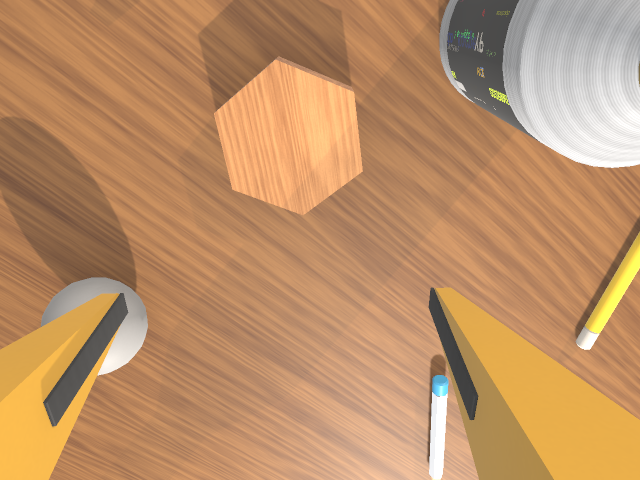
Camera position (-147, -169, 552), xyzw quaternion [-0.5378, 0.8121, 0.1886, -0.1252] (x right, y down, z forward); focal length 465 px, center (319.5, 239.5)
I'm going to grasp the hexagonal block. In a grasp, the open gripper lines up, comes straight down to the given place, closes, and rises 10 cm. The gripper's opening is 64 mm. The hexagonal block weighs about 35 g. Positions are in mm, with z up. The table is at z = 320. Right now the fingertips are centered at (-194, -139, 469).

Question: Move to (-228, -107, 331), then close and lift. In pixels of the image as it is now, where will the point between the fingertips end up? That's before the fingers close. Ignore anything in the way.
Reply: (271, 223)

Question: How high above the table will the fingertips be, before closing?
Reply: 11 mm

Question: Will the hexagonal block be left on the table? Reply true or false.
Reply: true
